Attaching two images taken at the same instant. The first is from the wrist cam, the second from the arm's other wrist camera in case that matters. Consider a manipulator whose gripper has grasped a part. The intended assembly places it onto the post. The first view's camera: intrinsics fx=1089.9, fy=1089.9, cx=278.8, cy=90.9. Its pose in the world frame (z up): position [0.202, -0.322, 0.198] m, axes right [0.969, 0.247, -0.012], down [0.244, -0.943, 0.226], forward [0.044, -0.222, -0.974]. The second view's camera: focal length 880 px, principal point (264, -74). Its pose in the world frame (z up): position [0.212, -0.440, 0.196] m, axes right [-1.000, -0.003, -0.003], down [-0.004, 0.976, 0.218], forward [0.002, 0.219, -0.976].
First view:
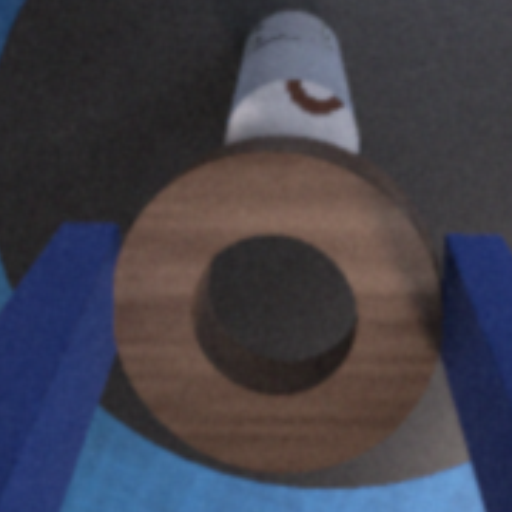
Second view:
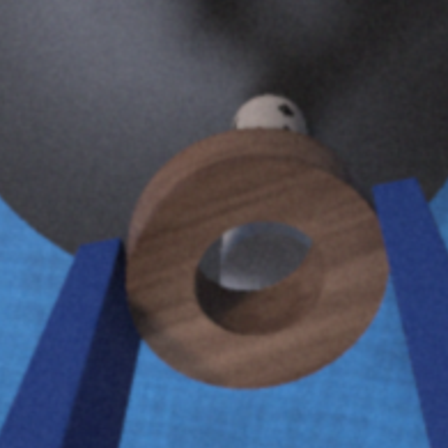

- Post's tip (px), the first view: (291, 144)
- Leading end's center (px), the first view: (284, 286)
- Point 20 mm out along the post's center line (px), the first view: (291, 198)
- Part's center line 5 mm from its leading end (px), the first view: (279, 301)
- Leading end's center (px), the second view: (252, 237)
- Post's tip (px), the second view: (270, 277)
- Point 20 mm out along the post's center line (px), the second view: (270, 367)
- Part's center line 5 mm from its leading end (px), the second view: (256, 258)
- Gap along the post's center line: 10 mm
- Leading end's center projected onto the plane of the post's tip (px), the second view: (253, 199)
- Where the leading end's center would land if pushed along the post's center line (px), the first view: (285, 252)

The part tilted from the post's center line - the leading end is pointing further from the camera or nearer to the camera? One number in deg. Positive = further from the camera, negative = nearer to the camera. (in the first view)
+4

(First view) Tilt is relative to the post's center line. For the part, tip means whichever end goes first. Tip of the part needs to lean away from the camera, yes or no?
No

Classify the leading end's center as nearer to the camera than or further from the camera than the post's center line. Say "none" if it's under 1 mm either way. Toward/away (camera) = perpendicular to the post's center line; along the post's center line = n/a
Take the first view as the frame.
Further

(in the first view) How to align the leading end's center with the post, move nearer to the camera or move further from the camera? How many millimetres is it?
Nearer, 14 mm

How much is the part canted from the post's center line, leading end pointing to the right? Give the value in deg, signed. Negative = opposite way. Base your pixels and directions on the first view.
+7

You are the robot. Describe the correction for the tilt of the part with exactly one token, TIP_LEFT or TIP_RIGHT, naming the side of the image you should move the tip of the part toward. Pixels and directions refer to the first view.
TIP_LEFT

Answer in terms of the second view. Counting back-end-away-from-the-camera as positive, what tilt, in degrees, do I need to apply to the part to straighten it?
-3 degrees

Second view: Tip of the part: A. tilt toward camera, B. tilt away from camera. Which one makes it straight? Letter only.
B
